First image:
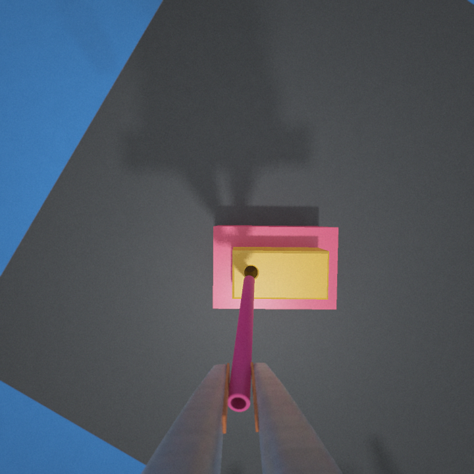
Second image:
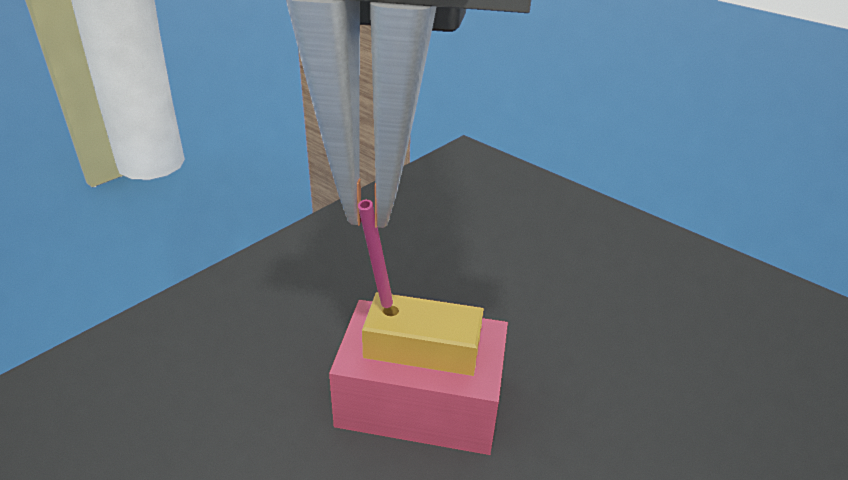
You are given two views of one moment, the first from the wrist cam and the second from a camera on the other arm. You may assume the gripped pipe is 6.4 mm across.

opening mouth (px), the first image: [251, 272]
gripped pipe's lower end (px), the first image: [249, 280]
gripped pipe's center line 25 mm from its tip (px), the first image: [246, 305]
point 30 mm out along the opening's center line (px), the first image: [254, 286]
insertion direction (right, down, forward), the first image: [-0.01, -0.04, 1.00]
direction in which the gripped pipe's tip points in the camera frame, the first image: [0.07, -0.26, 0.96]
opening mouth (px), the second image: [390, 309]
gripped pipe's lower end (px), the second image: [386, 302]
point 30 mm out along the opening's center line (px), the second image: [390, 265]
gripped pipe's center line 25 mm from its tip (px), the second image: [380, 272]
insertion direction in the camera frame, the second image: [-0.03, 0.80, 0.60]
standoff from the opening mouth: 7 mm
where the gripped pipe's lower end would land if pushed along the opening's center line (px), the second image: [387, 313]
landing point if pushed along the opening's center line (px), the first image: [248, 277]

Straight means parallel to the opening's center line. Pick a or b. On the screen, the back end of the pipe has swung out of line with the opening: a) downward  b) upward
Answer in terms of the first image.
a

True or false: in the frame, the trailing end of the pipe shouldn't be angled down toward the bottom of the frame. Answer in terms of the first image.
True

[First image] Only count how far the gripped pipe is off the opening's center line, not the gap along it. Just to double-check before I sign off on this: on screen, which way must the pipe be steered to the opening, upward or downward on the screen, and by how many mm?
Upward, 3 mm

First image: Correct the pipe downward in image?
No

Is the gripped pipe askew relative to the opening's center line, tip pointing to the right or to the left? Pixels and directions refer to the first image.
right

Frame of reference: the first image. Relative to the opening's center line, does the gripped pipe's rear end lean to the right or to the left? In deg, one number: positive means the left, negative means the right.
5

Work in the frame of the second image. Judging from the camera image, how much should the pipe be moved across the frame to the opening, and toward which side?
2 mm toward the right

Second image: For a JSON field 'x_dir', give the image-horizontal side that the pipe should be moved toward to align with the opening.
right

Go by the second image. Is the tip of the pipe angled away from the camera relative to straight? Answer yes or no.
yes
